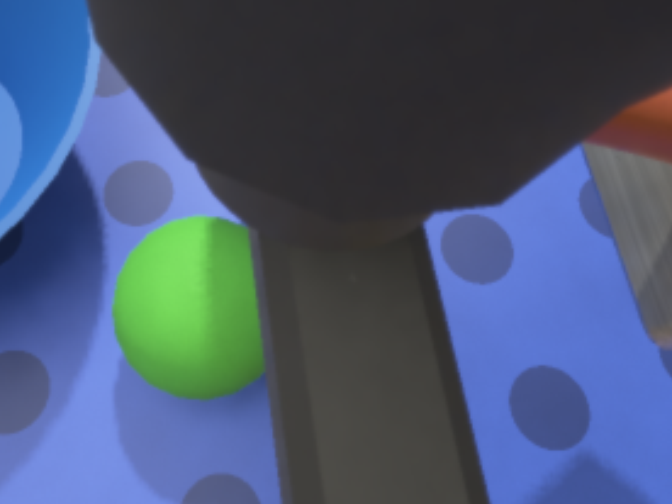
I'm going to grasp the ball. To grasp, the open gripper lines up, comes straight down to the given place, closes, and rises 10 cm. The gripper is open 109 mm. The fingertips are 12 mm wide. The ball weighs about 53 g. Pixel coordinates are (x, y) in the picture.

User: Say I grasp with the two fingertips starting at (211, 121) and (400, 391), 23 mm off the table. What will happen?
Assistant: The fingers miss it, and close on air.
